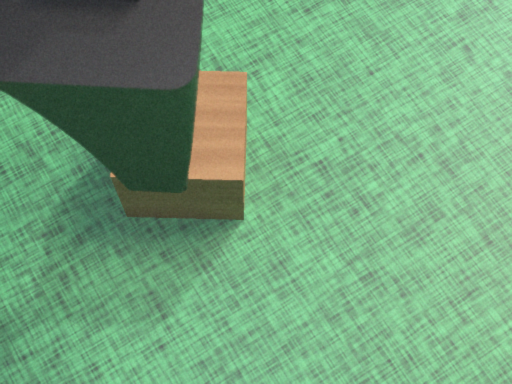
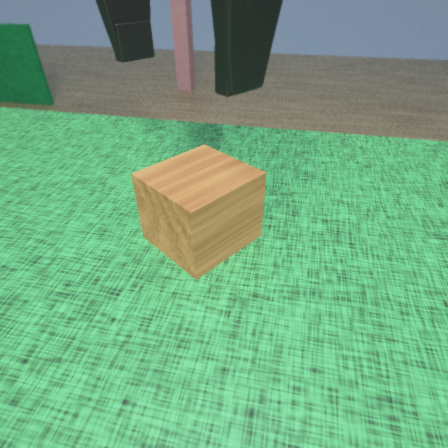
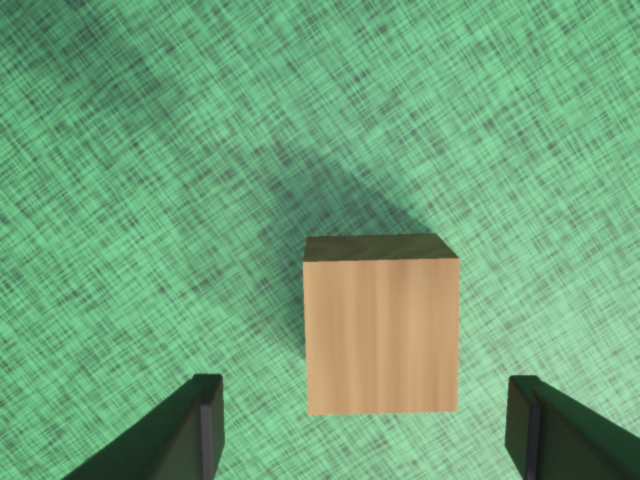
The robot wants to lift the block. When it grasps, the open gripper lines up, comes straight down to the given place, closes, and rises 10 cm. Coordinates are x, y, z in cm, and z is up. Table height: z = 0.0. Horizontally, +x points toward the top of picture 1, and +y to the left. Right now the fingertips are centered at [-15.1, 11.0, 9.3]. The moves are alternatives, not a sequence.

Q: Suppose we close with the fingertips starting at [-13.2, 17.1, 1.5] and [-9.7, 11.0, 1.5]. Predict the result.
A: It slips out as the fingers close.

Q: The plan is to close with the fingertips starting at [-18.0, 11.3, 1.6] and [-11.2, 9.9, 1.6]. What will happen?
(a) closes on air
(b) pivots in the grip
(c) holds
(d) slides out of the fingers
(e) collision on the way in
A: c

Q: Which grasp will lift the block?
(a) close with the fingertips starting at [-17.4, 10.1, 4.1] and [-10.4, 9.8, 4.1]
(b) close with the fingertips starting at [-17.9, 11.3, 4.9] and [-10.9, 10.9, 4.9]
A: (a)

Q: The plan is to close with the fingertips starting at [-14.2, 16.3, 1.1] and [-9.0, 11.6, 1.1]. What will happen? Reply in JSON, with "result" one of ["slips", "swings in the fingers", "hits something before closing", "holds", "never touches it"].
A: {"result": "slips"}

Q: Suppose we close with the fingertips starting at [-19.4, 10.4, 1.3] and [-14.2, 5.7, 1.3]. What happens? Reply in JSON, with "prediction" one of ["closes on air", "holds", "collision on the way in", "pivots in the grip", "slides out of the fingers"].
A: {"prediction": "slides out of the fingers"}

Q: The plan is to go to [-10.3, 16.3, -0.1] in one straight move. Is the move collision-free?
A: No

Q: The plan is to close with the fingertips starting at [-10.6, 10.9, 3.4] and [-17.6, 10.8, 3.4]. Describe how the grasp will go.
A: It's held firmly, and lifts cleanly.

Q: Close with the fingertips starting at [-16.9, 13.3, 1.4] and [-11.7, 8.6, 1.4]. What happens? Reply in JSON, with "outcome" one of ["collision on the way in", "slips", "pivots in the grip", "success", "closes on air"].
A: {"outcome": "collision on the way in"}

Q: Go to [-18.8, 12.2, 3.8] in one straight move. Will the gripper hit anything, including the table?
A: Yes

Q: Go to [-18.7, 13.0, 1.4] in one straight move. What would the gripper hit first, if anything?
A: The block

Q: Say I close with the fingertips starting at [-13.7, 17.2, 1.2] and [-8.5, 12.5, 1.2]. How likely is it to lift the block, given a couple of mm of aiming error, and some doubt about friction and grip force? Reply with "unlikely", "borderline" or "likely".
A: unlikely

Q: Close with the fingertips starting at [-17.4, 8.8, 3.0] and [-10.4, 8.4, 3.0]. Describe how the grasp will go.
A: It's held firmly, and lifts cleanly.

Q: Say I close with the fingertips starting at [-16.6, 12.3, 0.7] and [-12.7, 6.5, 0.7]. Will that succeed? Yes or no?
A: No
